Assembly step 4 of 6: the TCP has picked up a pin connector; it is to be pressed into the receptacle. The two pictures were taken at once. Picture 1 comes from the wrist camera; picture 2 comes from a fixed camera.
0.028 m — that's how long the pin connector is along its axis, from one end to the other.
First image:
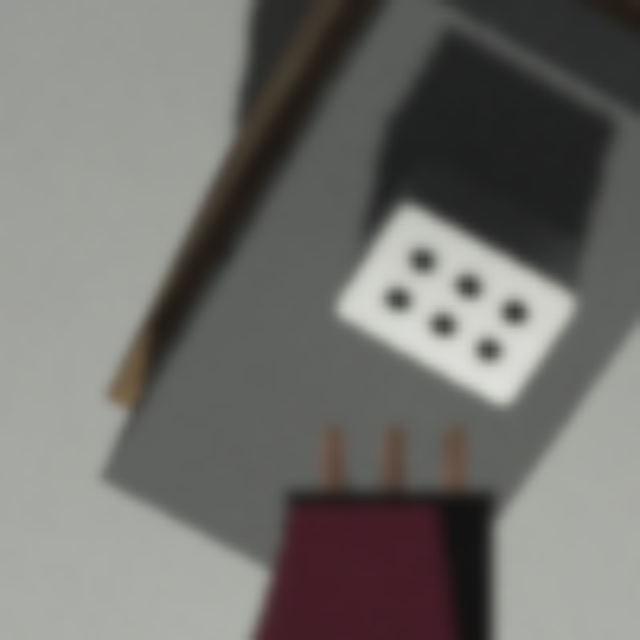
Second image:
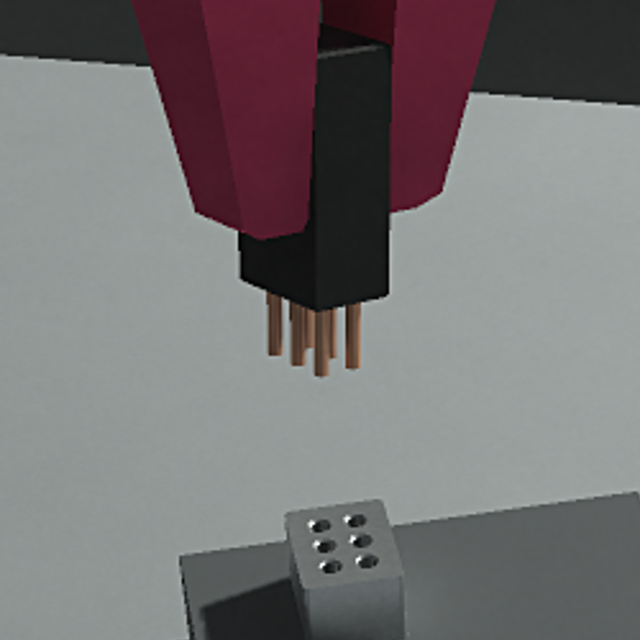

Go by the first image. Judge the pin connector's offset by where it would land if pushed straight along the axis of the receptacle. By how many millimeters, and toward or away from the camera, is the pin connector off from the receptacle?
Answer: 1.9 mm toward the camera.
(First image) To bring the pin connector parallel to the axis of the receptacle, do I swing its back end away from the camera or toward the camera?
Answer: Toward
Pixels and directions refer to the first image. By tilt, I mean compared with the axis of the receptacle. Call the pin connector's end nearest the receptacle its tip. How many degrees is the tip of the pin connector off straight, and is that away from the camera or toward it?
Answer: 9°, toward the camera
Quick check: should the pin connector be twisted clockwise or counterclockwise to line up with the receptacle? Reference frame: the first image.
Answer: clockwise
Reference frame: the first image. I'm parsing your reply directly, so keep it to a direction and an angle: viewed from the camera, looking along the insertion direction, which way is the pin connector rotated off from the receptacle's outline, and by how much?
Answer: counterclockwise 29°
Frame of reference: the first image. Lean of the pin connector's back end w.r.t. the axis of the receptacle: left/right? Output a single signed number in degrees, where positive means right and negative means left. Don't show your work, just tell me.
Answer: 10
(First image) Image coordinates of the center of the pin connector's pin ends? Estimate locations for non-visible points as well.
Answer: (395, 455)
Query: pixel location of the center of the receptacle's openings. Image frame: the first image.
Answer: (456, 305)
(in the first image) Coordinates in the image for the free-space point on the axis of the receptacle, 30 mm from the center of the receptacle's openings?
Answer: (381, 577)
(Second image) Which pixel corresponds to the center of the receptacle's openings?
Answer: (343, 543)
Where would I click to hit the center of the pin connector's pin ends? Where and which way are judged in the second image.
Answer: (313, 360)
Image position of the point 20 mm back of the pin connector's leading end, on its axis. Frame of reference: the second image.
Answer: (313, 135)
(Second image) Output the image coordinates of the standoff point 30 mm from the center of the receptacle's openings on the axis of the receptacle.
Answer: (321, 261)
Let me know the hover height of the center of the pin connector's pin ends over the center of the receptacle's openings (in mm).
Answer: 21.2 mm
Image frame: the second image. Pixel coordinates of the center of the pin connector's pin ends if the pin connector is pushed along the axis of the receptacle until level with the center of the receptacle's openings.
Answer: (330, 555)
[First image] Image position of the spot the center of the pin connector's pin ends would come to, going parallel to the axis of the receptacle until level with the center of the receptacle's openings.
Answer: (446, 277)
